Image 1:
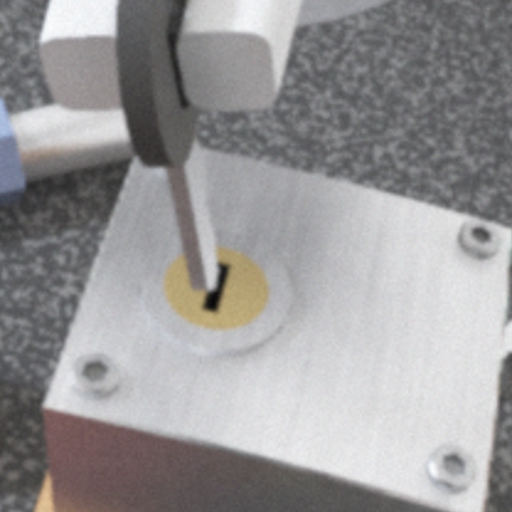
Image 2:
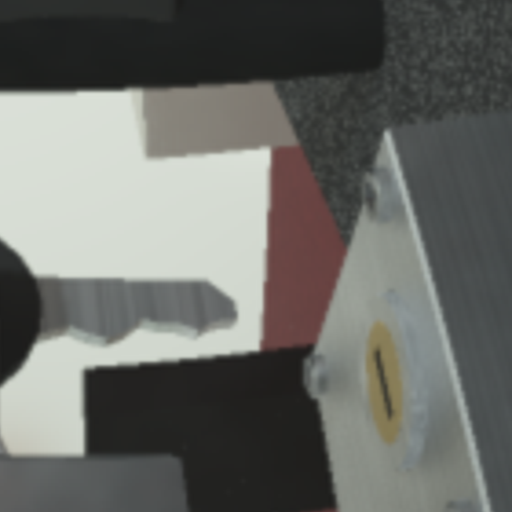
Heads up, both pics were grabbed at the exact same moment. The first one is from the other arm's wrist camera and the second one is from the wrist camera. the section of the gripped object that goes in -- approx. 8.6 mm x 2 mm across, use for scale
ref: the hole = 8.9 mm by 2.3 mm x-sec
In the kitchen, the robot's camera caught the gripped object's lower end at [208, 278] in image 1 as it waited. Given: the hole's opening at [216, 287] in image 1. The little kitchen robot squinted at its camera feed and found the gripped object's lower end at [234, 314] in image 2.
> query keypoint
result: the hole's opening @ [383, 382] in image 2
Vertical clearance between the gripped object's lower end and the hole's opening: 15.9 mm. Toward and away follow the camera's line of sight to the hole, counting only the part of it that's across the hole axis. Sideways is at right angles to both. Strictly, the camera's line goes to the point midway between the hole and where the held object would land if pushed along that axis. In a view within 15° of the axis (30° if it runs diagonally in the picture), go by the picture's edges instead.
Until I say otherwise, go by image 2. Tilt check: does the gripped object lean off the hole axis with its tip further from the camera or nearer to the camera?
Further
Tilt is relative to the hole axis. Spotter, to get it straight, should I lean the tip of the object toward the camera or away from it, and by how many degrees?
Toward the camera, 11°
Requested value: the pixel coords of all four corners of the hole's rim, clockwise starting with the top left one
[378, 344], [393, 412], [389, 420], [374, 353]
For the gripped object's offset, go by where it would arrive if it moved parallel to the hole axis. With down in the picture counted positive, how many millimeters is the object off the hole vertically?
-10.3 mm
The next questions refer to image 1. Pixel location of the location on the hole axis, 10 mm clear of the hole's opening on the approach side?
[223, 240]
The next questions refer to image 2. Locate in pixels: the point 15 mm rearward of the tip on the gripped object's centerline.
[109, 313]
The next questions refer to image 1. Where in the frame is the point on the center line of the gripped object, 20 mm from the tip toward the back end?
[185, 157]
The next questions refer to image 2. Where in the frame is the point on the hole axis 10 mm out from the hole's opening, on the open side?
[299, 394]
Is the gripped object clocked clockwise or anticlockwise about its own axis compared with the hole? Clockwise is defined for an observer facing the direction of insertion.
Anticlockwise
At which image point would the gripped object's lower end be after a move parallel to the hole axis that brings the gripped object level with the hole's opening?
[364, 297]
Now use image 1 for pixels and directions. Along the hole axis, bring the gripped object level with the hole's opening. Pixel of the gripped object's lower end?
[197, 352]
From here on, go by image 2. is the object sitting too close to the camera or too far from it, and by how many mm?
too far from the camera, 4.9 mm
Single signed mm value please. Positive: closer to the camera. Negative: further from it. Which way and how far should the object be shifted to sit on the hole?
4.9
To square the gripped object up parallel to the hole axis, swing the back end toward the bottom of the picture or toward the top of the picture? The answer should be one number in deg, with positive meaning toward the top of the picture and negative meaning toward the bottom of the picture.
-5
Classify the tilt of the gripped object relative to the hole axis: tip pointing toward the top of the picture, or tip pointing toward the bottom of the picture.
Down
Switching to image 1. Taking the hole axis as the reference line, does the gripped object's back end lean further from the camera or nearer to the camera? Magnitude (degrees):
1° further
